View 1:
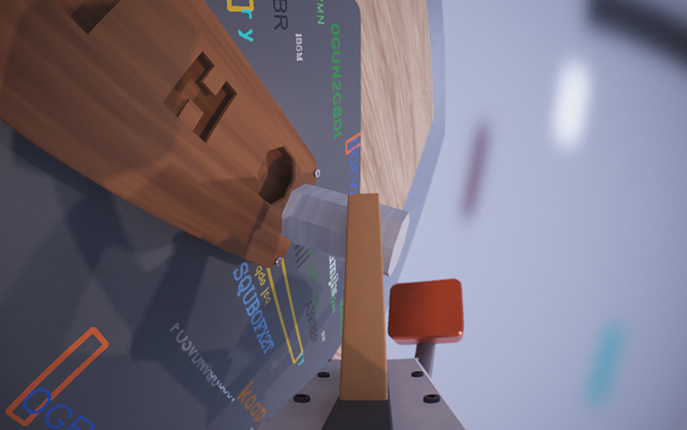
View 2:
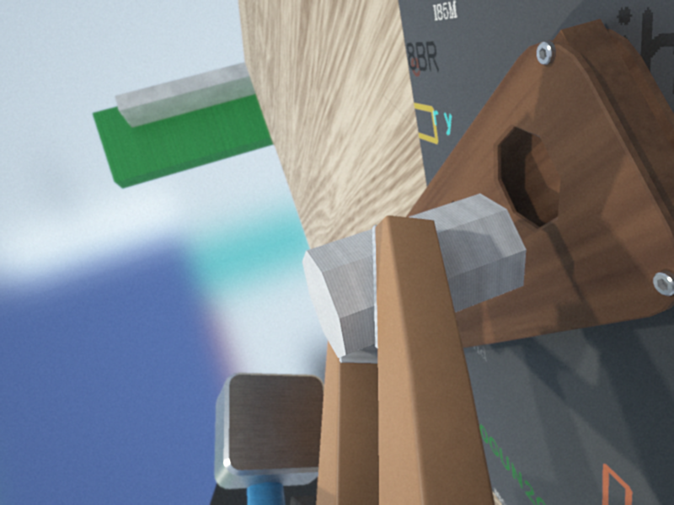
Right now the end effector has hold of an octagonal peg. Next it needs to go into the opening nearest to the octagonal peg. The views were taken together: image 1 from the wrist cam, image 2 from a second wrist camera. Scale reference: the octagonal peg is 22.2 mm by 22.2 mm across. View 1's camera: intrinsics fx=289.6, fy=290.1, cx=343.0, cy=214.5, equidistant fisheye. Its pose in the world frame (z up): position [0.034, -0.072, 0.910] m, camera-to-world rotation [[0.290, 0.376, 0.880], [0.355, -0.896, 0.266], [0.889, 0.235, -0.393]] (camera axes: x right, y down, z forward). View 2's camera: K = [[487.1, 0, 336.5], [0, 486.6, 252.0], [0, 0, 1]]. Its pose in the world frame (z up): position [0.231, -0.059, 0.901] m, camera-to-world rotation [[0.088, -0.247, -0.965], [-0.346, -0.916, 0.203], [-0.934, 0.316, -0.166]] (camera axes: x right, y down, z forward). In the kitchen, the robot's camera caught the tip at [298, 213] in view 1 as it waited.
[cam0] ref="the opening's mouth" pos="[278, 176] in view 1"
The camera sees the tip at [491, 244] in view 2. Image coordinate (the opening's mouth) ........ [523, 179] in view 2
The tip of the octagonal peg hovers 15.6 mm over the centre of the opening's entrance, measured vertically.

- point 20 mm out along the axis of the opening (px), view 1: [317, 184]
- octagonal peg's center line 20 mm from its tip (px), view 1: [344, 227]
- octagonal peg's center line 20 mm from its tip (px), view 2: [413, 272]
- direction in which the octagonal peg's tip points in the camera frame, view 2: [0.92, -0.31, 0.24]
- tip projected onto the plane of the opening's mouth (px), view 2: [551, 223]
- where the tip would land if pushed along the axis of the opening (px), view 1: [268, 204]

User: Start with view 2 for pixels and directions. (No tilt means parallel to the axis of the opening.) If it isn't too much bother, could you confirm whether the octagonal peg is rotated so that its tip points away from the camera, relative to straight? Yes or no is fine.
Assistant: Yes

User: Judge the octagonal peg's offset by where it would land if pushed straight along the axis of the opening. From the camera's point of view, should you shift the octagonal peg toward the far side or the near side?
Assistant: The far side
